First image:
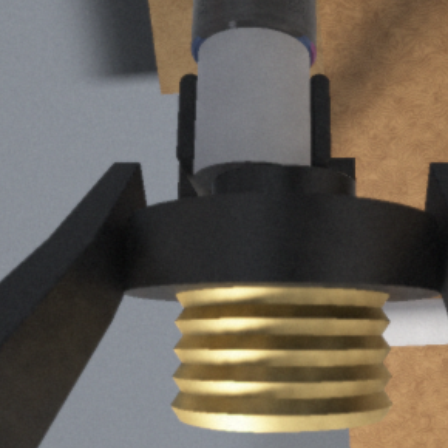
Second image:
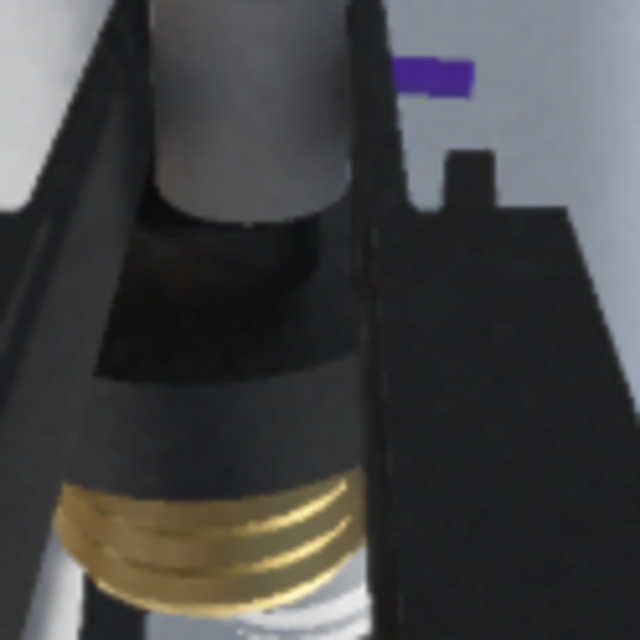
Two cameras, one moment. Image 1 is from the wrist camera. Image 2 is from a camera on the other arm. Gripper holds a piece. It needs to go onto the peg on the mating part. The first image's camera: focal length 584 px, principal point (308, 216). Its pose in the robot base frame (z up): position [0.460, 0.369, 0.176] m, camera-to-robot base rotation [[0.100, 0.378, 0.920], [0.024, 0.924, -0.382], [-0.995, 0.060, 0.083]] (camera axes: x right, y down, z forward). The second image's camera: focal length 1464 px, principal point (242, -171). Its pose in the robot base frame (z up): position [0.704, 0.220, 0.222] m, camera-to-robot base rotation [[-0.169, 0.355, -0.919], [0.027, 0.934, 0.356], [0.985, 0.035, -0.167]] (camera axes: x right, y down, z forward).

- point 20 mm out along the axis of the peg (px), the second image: (258, 330)
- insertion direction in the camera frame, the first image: [-0.01, -0.97, 0.24]
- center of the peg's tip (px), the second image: (253, 177)
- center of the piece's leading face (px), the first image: (284, 184)
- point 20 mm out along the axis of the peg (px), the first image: (251, 283)
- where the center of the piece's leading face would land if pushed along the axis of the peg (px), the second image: (201, 178)
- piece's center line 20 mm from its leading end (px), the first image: (283, 287)
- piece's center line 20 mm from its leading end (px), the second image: (208, 341)
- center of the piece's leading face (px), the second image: (201, 184)
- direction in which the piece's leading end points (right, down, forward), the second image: [-0.04, -0.98, -0.17]

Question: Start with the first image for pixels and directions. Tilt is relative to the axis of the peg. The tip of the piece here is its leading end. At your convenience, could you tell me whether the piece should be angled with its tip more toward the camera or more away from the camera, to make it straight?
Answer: Away
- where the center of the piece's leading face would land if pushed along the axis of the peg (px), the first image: (284, 180)
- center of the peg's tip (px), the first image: (252, 180)
